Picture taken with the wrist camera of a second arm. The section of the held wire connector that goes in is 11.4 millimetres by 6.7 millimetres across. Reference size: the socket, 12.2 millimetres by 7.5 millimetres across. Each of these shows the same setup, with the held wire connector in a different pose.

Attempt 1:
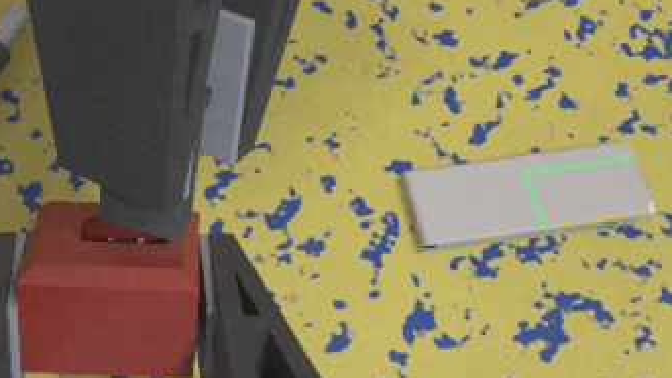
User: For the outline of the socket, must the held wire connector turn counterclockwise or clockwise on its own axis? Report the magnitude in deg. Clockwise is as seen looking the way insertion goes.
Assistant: 17.7° counterclockwise
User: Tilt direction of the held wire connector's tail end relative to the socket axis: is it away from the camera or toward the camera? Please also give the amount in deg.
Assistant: 8.0° toward
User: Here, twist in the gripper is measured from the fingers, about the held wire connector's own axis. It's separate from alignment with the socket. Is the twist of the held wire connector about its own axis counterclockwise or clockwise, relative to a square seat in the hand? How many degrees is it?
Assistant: 15.8° counterclockwise
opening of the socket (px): (125, 230)
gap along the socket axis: 3.7 mm

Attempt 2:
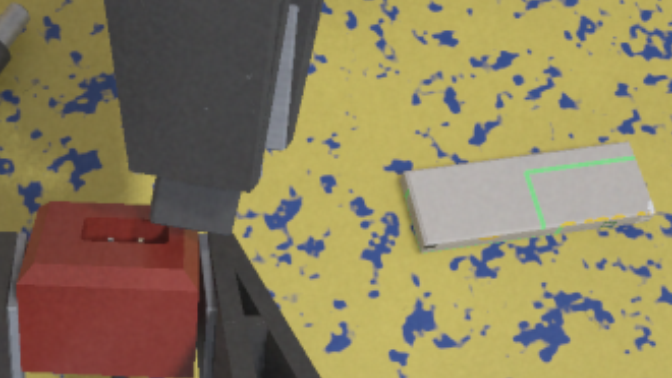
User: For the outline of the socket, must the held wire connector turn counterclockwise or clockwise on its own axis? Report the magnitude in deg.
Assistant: 1.3° clockwise
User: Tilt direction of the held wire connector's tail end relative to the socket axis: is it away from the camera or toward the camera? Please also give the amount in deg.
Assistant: 2.3° away
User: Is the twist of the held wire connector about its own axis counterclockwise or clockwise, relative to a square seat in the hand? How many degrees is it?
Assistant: 20.6° counterclockwise
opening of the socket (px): (125, 230)
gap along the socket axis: 1.7 mm

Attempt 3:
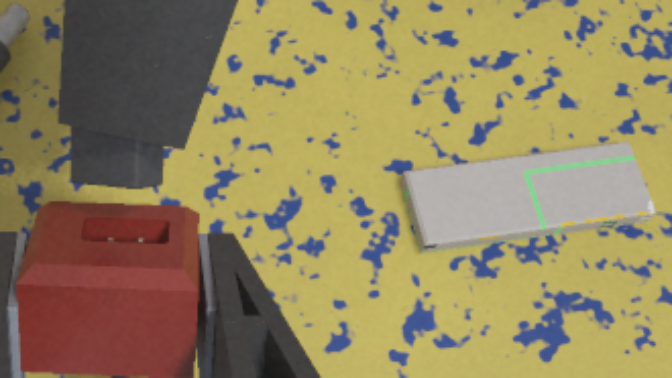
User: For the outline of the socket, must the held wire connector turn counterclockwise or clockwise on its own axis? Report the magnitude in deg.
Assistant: 31.9° counterclockwise
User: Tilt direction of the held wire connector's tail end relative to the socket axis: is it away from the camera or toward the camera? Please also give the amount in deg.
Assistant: 18.3° away
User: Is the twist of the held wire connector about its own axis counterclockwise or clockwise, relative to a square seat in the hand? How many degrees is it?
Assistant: 30.4° clockwise
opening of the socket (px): (125, 230)
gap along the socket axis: 7.3 mm

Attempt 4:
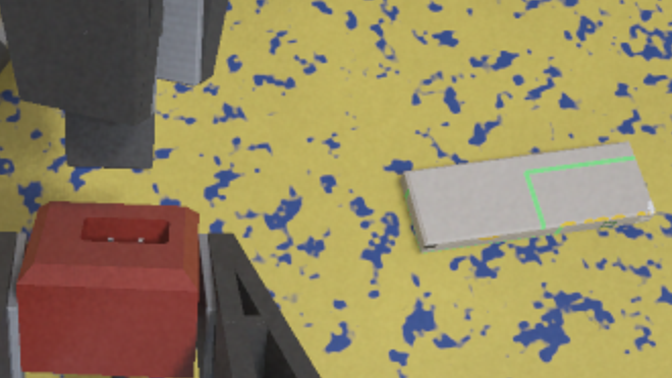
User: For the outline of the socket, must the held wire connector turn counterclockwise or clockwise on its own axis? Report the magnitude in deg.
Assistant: 0.4° clockwise
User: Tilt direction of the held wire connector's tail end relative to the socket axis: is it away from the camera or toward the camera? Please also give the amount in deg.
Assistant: 0.0°
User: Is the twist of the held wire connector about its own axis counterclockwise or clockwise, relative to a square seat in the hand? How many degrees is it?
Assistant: 26.9° counterclockwise
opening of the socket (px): (125, 230)
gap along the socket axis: 11.6 mm

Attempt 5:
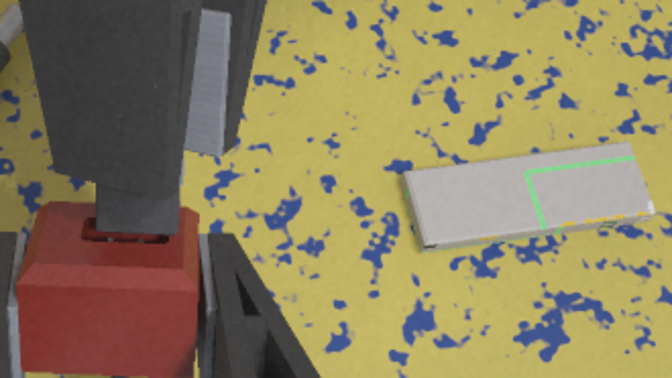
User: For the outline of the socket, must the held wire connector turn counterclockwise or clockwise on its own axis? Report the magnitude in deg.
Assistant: 1.3° counterclockwise
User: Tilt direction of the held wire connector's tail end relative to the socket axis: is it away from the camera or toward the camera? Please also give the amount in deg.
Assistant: 0.0°
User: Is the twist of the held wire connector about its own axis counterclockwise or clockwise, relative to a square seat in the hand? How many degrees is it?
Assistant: 25.2° counterclockwise
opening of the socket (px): (125, 230)
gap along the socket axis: 0.1 mm

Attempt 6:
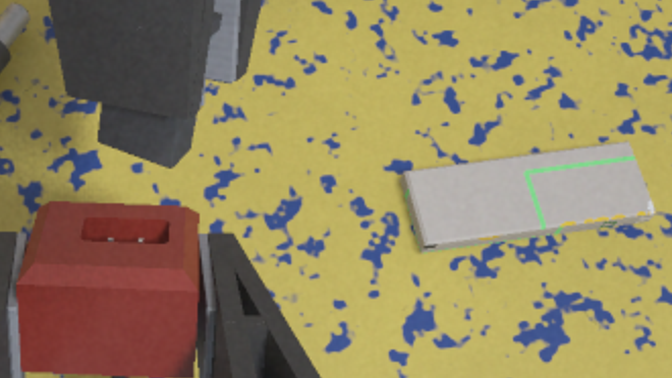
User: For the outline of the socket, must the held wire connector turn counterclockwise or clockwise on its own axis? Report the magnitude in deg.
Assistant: 22.4° counterclockwise
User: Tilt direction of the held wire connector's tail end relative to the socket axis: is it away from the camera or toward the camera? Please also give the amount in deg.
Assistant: 9.0° toward
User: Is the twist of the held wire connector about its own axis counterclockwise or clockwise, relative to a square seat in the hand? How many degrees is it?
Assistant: 1.6° counterclockwise
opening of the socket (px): (125, 230)
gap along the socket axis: 12.5 mm

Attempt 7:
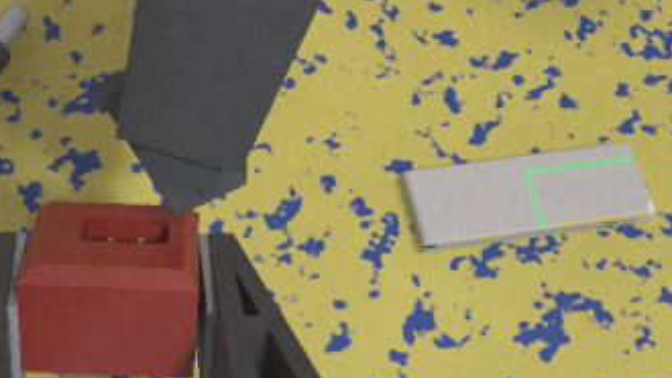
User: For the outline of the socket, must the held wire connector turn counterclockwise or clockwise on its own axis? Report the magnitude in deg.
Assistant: 3.5° counterclockwise
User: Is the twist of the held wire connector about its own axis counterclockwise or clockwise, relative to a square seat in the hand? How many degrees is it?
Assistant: 1.3° clockwise
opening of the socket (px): (125, 230)
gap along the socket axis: 5.8 mm

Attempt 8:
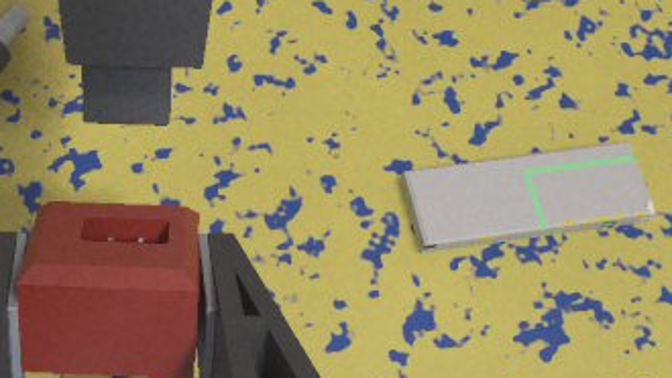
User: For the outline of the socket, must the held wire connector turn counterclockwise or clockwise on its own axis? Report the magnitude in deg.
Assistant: 0.0°
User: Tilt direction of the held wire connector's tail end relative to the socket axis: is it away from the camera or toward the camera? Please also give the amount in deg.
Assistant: 0.0°
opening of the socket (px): (125, 230)
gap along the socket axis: 17.0 mm
